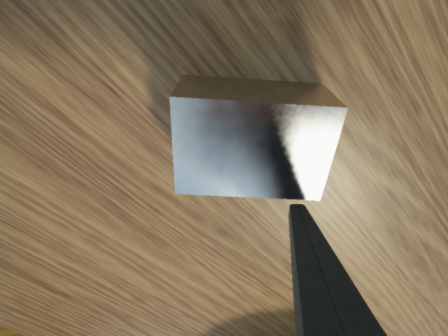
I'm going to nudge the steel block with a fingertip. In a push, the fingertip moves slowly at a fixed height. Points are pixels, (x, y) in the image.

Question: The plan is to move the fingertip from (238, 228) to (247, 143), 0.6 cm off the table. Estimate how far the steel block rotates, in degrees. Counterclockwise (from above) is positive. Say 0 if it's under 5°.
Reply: 0
